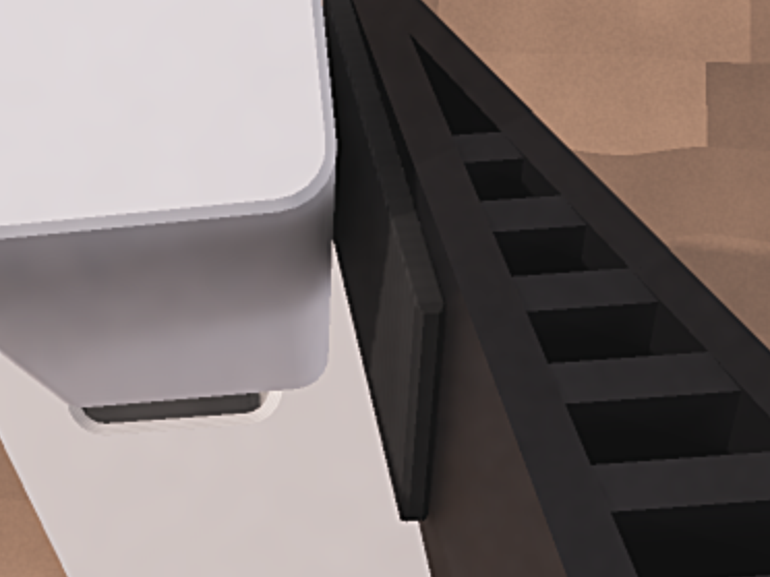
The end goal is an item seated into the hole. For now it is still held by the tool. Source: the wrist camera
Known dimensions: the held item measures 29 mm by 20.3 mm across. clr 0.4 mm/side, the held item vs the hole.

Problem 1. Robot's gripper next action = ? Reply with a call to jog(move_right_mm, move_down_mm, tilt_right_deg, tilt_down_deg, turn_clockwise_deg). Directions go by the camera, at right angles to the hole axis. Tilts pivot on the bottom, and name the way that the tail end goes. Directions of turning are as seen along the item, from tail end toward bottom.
jog(0.3, -8.7, 6, 0, 0)

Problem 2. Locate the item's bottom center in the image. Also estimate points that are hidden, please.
(182, 302)

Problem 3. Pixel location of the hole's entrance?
(171, 350)

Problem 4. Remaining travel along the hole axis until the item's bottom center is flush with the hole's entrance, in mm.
Hard to tell when looking along the axis: about 73 to 101 mm. A look from the side would help.

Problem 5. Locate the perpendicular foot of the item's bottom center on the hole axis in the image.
(185, 221)
